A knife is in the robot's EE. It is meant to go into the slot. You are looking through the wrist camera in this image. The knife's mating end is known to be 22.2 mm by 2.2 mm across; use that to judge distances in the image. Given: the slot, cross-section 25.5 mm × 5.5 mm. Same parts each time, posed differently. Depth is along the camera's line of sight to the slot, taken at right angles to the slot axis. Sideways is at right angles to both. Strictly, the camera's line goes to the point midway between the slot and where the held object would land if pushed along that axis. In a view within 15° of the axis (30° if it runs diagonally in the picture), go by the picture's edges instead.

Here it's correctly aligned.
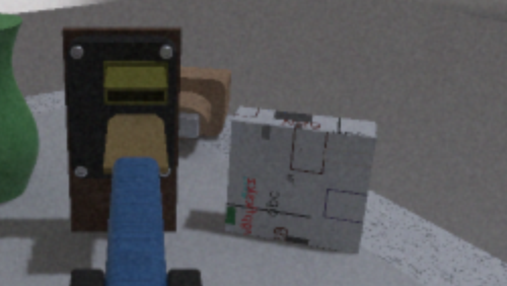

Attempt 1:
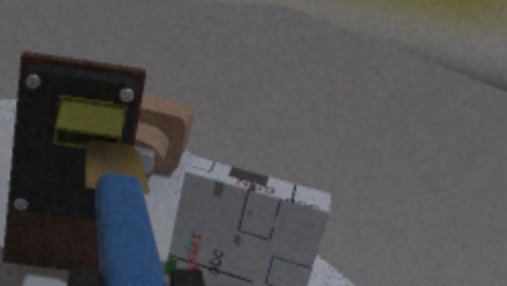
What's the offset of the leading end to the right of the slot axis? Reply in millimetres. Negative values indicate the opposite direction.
10.1
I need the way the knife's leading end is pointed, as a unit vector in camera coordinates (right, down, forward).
[-0.09, -0.27, 0.96]
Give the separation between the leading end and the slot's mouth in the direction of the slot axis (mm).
2.0 mm

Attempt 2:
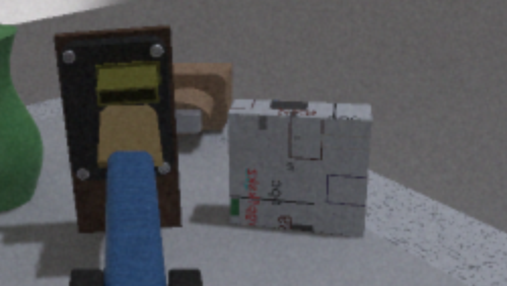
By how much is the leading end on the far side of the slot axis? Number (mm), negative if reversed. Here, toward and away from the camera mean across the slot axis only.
-6.1
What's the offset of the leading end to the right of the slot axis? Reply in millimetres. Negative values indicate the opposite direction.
0.3
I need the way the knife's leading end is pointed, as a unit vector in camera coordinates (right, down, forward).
[-0.03, -0.41, 0.91]
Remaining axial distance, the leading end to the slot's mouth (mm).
Hard to tell at this size: roughly 24 to 54 mm. A closer look would help.

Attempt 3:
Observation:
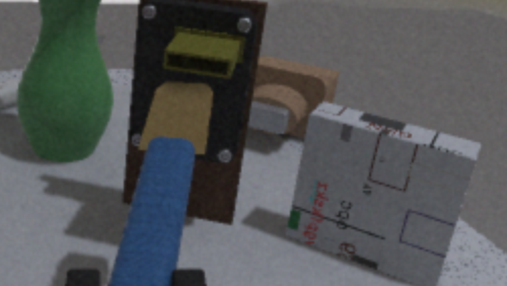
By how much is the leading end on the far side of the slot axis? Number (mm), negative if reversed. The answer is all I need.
5.9
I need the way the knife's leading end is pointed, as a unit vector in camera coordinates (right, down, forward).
[0.17, -0.49, 0.86]
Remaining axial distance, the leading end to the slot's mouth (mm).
Hard to tell at this size: roughly 7 to 34 mm. A closer look would help.

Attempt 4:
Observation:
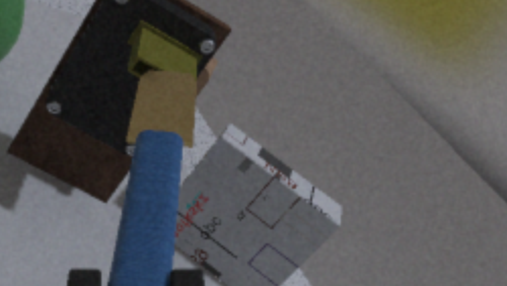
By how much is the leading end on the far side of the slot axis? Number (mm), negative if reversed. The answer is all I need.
-4.3
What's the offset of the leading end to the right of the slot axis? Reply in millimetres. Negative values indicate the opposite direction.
2.7
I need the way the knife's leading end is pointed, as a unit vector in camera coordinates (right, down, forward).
[0.11, -0.53, 0.84]
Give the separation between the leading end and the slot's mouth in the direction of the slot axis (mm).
1.5 mm
